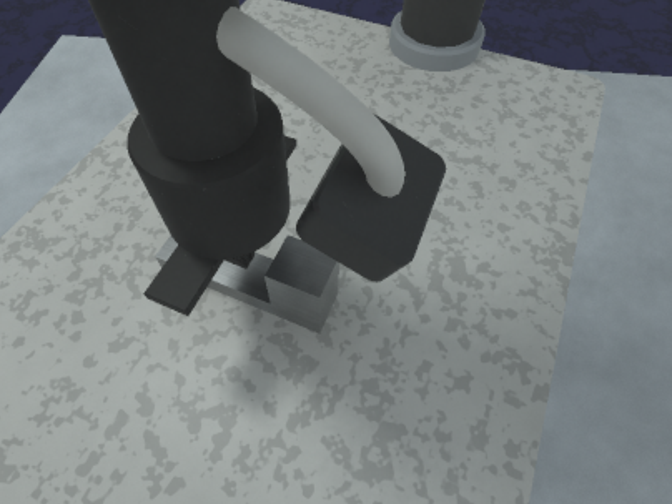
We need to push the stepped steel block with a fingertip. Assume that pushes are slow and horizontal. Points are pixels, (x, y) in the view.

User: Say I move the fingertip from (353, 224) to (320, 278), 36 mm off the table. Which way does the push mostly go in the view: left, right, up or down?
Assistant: down

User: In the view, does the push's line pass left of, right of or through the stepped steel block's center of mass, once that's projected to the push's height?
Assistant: Right of it

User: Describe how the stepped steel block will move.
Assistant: It slides, and turns clockwise by about 20° (seen from above).
